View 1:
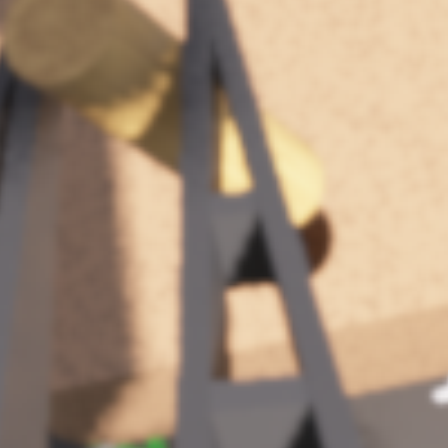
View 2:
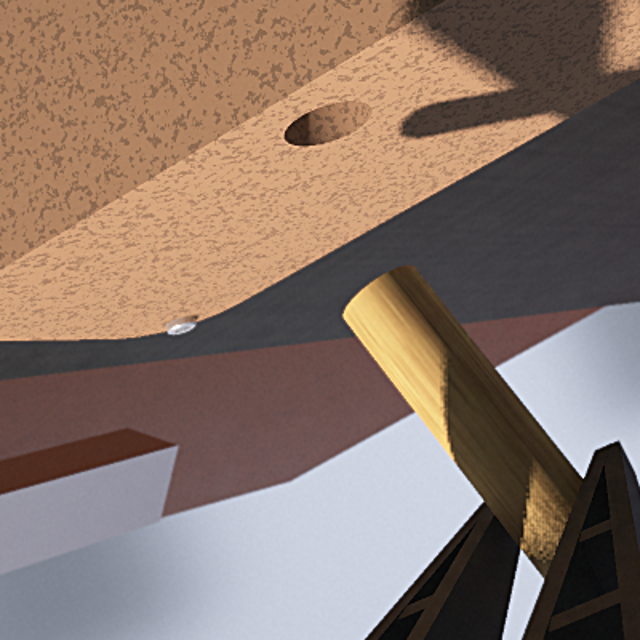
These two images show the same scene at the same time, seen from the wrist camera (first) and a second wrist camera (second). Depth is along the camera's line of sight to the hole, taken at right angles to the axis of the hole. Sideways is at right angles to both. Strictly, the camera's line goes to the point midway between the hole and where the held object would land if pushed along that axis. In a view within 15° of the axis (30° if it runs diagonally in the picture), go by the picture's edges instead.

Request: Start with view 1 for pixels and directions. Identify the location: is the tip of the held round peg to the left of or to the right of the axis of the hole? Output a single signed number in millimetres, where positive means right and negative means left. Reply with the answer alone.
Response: 1
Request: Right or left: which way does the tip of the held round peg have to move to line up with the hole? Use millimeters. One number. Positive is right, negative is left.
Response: -1
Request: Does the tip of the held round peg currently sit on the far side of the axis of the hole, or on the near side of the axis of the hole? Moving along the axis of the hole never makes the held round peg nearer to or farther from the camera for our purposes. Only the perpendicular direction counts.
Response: near side
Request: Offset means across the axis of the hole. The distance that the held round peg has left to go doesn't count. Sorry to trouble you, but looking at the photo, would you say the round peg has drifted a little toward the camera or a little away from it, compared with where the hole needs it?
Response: toward
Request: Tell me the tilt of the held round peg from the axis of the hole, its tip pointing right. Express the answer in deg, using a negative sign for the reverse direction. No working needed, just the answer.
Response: 14.3
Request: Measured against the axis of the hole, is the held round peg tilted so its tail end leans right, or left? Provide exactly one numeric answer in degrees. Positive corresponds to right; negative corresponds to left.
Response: -14.3
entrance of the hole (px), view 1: (287, 239)
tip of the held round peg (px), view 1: (276, 183)
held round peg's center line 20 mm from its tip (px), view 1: (176, 109)
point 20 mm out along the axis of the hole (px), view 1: (259, 176)
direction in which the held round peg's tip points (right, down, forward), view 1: [0.44, 0.34, 0.83]
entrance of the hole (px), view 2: (328, 124)
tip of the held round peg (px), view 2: (380, 293)
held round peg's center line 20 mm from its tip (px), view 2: (496, 442)
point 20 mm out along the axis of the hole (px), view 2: (396, 289)
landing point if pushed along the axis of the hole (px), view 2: (313, 128)
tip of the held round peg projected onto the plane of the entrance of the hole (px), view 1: (302, 245)
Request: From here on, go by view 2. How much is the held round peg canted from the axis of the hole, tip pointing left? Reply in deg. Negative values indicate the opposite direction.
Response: 14.6
